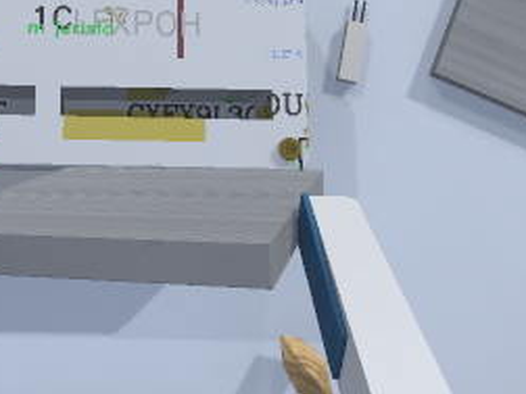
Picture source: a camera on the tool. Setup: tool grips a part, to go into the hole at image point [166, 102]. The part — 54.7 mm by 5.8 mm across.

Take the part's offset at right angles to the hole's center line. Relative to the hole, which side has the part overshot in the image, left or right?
Right
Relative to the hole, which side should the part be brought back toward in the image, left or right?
Left
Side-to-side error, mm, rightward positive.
1.7 mm
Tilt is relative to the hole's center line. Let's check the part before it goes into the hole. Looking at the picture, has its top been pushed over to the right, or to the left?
Left
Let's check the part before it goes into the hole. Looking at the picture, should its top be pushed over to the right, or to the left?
Right
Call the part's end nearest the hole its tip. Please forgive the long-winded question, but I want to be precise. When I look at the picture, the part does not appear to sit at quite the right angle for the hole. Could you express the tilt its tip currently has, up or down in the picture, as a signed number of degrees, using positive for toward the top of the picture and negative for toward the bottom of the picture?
+10°
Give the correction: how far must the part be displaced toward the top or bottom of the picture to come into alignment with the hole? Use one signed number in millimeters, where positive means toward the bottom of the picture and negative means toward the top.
-22.4 mm
